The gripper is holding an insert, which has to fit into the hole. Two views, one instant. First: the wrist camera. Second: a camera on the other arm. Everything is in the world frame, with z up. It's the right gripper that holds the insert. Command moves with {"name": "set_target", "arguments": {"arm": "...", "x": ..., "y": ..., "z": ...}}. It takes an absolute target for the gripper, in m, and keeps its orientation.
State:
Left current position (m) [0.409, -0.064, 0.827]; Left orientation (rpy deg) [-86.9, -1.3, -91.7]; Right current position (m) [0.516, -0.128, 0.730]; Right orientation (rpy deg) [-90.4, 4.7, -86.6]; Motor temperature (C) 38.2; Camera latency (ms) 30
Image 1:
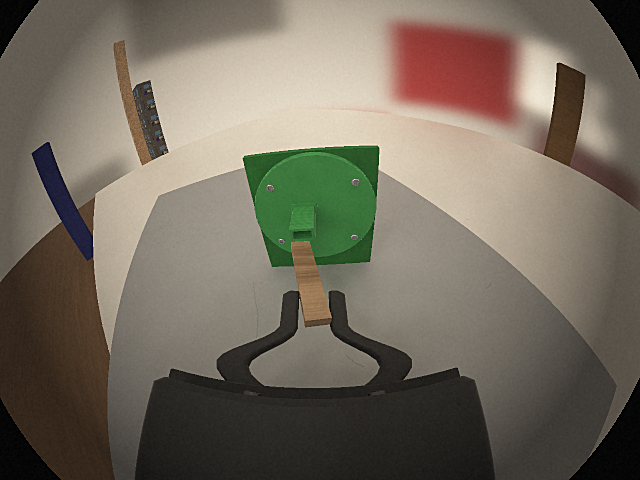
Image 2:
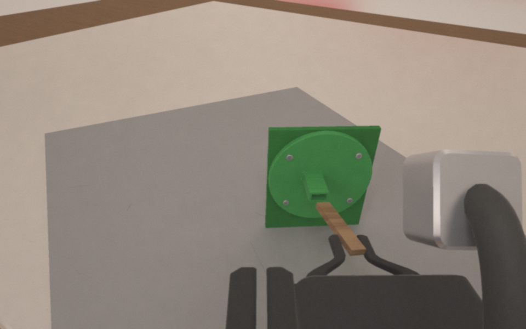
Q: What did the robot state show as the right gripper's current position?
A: [0.516, -0.128, 0.730]
